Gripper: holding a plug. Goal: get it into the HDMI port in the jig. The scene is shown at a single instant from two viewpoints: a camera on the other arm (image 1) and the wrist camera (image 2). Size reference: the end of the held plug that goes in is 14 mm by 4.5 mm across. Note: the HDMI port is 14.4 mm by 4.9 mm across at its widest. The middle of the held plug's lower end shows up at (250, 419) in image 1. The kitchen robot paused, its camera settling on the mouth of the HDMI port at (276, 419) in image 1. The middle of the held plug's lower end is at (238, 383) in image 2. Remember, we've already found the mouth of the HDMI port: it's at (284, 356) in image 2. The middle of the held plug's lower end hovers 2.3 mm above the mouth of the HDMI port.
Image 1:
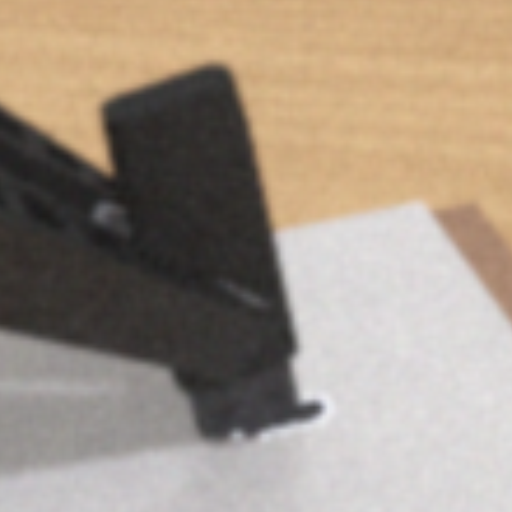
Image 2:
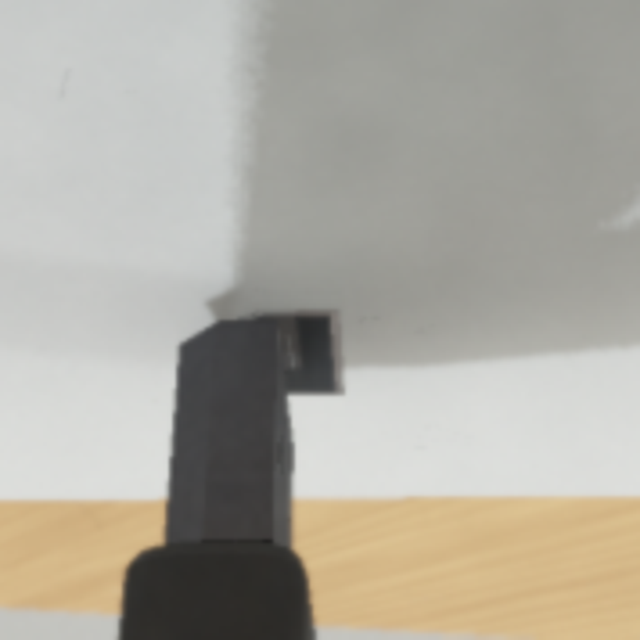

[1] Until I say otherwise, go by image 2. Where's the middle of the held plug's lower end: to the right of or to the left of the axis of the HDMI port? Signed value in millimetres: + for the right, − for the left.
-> -2.2
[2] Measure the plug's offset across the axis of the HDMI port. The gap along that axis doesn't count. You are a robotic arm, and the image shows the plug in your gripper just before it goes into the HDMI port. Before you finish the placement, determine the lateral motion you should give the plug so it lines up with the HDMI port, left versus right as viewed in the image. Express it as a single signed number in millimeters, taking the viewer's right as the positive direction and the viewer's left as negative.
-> +2.2 mm
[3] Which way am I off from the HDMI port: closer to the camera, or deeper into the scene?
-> Closer to the camera.
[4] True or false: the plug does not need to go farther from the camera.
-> False
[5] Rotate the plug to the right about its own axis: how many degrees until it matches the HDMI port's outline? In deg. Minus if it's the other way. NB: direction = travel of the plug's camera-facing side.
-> 1
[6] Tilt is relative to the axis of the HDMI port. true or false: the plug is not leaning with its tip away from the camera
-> false
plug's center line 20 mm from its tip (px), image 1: (218, 295)
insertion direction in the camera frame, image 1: [0.06, 0.71, 0.70]
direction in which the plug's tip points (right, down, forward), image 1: [0.21, 0.67, 0.71]
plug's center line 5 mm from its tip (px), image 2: (233, 498)
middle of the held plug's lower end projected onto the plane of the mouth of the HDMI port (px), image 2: (241, 333)
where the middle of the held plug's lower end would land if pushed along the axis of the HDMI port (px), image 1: (251, 433)
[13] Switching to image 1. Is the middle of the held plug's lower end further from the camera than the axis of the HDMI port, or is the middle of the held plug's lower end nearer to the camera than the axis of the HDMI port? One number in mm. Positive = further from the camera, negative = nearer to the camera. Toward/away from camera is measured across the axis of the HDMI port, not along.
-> -2.8
